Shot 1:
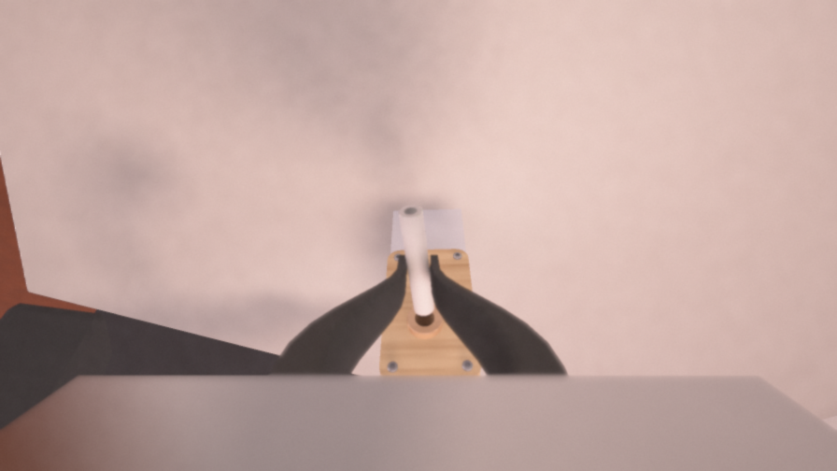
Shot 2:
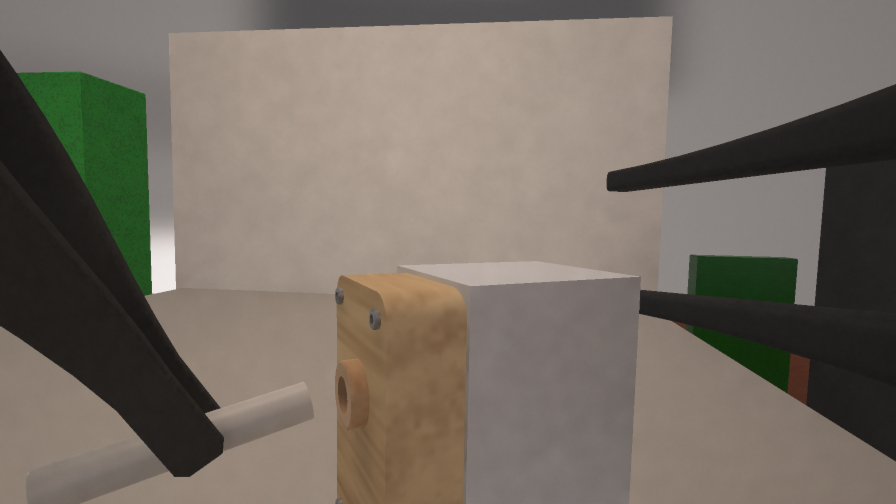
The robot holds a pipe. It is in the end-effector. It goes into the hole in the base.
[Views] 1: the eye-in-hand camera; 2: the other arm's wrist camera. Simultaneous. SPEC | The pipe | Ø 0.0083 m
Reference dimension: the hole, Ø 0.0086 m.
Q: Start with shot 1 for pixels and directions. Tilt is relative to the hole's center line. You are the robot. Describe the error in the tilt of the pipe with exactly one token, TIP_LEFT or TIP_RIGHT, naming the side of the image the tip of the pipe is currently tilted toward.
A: TIP_RIGHT
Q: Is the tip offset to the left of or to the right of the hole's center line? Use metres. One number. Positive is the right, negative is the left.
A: 0.0000
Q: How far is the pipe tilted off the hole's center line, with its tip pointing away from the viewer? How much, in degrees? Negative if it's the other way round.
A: -10
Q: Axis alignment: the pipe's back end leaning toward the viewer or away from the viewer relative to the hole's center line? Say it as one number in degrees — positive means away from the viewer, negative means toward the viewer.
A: 10
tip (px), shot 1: (424, 307)
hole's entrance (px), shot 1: (424, 317)
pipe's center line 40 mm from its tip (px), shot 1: (413, 228)
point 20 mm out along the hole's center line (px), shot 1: (423, 289)
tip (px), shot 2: (307, 400)
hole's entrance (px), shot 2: (342, 395)
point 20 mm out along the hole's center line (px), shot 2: (247, 409)
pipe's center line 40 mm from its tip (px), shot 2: (86, 476)
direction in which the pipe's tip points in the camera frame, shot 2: [0.85, -0.19, 0.48]
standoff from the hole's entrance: 0.0077 m
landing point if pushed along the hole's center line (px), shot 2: (342, 394)
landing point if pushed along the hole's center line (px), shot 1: (424, 318)
